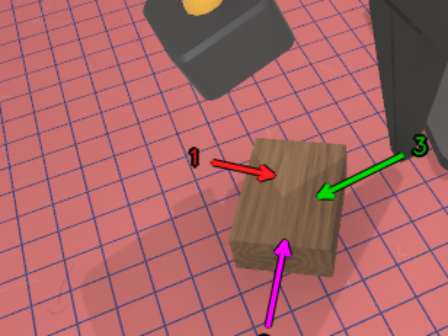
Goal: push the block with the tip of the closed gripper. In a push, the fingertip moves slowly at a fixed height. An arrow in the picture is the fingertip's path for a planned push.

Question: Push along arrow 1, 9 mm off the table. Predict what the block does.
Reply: It slides, and turns clockwise by about 15° (seen from above).
